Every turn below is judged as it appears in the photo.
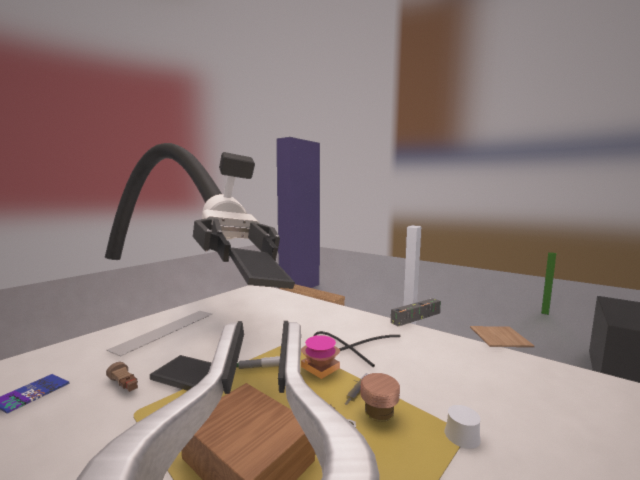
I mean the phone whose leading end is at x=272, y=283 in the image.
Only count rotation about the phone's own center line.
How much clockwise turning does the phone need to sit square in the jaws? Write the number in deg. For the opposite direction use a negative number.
-6
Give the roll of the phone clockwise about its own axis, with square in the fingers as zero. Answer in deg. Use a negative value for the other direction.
6
